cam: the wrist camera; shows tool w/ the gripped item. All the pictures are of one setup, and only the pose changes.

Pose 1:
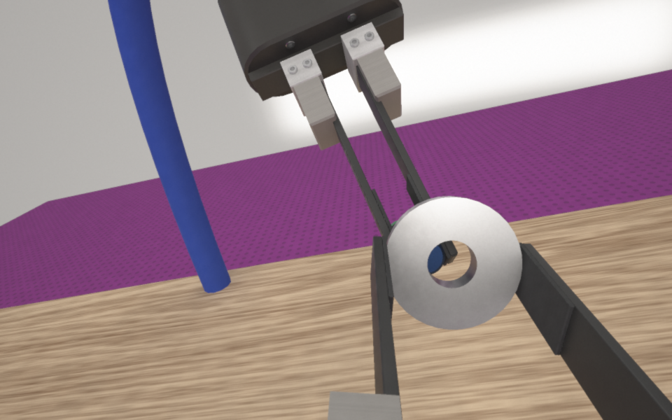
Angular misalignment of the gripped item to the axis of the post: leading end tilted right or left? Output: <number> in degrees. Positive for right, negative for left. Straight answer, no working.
5
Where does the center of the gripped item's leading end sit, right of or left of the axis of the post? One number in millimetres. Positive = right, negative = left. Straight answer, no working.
8.0
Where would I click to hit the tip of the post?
(426,257)
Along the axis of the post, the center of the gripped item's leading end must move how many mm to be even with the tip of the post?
Unclear when looking along the axis: probably 0 to 12 mm. A look from the side would settle it.

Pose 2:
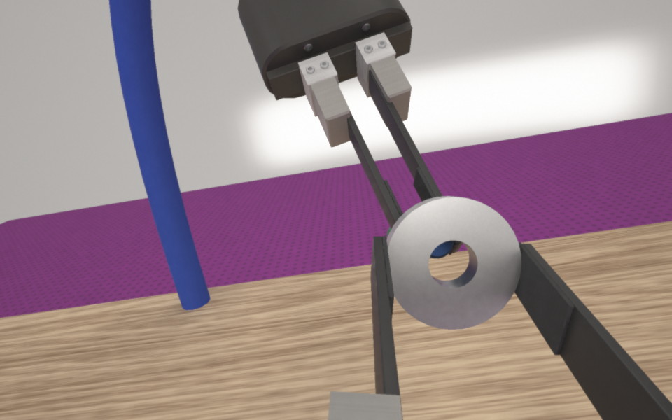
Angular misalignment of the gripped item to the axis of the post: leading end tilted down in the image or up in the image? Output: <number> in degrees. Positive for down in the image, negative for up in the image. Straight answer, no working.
-7
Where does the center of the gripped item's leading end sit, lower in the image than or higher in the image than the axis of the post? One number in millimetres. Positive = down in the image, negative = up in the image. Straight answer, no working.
6.3
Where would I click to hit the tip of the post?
(437,241)
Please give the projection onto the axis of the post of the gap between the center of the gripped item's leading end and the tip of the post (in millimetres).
12.8 mm

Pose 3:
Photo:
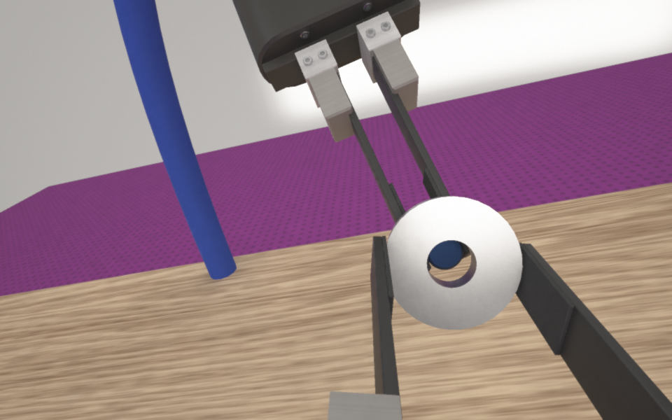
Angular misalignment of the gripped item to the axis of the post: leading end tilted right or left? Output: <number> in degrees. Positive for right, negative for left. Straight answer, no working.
6
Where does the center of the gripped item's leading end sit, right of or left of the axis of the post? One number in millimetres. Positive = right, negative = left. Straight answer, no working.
0.3
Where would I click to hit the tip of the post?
(445,252)
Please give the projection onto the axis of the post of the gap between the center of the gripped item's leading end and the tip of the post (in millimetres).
3.3 mm

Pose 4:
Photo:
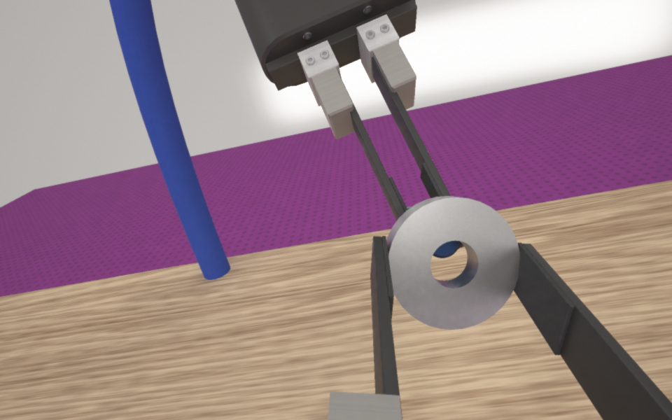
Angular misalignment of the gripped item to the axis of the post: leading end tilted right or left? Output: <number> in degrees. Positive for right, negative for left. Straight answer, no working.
-4
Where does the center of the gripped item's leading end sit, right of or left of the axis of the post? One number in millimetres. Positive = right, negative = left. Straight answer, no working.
-2.3
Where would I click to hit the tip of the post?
(443,241)
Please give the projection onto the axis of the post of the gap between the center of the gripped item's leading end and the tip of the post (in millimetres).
13.0 mm
